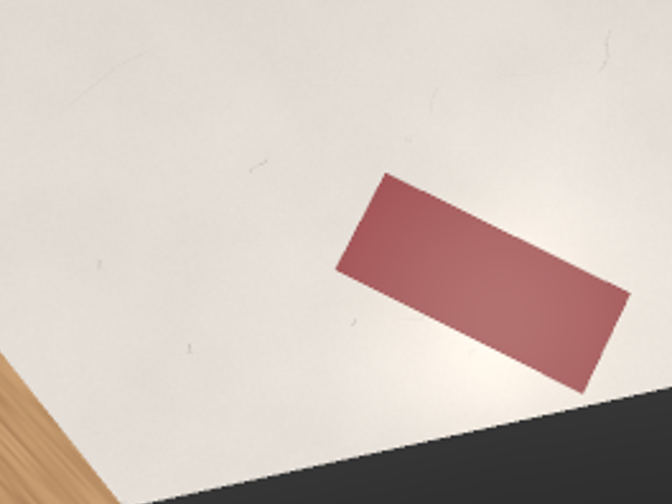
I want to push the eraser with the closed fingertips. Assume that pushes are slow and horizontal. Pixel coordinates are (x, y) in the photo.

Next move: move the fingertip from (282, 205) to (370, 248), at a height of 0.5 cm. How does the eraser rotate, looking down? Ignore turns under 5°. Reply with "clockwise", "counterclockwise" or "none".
none
